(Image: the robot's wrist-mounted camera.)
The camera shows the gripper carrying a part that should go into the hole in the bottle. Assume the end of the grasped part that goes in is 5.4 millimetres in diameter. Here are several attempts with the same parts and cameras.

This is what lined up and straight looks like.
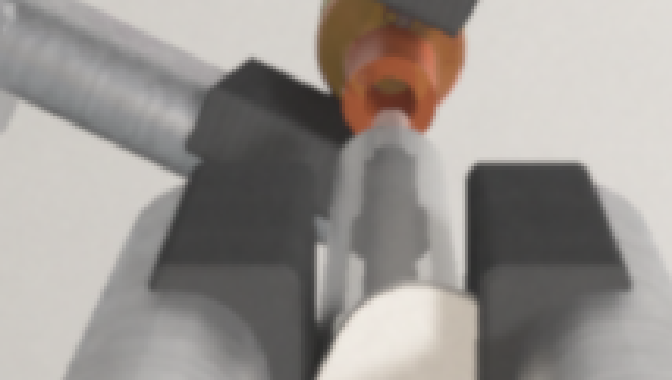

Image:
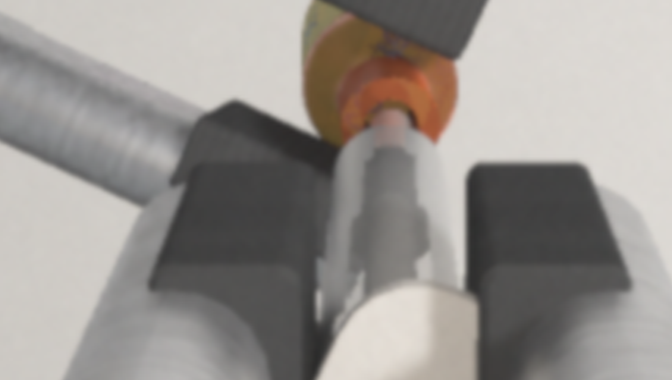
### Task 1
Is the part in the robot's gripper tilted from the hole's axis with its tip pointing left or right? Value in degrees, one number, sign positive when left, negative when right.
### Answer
-3

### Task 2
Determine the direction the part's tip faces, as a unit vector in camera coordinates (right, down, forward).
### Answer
[-0.01, -0.22, 0.98]

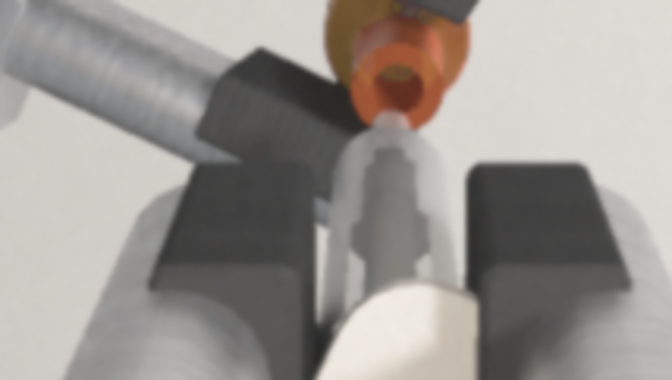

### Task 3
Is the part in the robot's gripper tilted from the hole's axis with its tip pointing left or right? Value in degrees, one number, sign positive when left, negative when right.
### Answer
0

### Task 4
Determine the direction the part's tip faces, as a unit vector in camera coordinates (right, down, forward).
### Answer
[-0.01, -0.21, 0.98]
